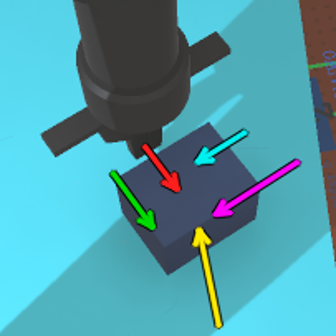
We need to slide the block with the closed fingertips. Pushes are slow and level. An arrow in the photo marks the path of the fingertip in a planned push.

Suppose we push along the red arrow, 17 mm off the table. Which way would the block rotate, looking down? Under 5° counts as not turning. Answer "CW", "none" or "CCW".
none
